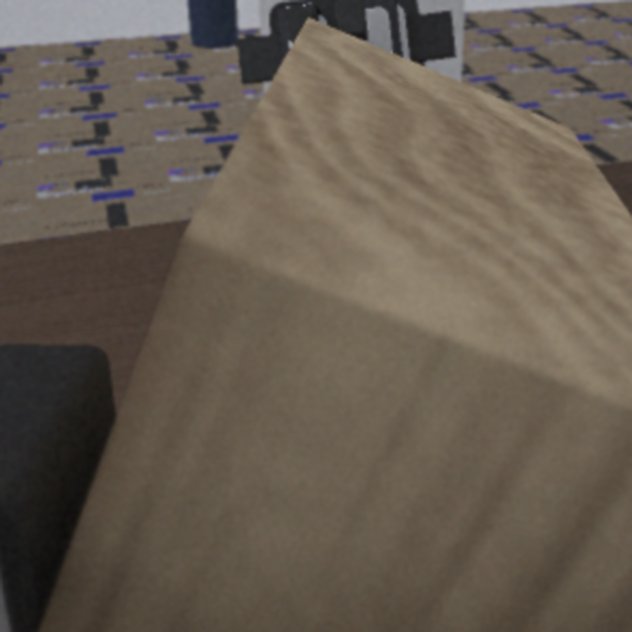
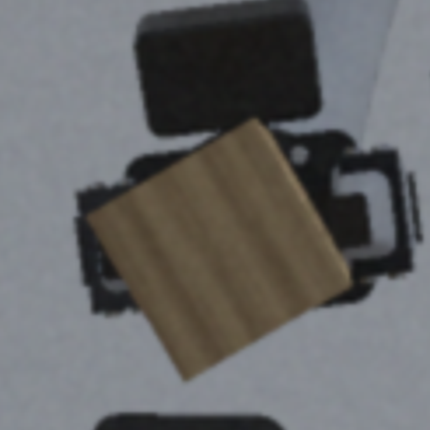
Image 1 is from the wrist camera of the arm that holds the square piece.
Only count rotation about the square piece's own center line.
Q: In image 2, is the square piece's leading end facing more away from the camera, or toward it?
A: toward
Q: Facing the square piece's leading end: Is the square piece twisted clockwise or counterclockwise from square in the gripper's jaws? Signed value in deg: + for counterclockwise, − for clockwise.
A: 23
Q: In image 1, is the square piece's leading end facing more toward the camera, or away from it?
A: away
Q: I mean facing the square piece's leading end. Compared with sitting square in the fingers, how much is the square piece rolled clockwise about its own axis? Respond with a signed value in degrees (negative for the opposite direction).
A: -23
